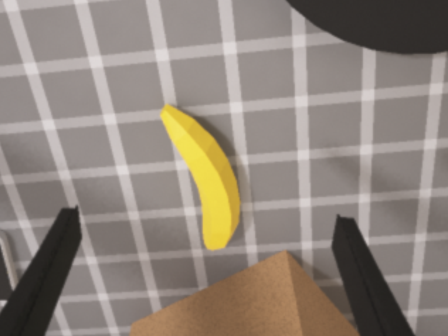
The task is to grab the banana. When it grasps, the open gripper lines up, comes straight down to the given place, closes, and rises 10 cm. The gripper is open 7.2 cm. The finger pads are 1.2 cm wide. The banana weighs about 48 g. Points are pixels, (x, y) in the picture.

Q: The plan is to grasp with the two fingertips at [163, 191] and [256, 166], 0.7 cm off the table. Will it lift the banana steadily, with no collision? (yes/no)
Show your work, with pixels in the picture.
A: Way in: clear.
The fingers overlap it by 1.7 cm from their tips.
Width at the pads: 2.8 cm
Once gripped, the pads press on it about 5° from head-on.
Weight: about 48 g
Center of mass: [210, 184], 0.5 cm horizontally from the middle of where it's gripped
The pads can hold that.
Answer: yes
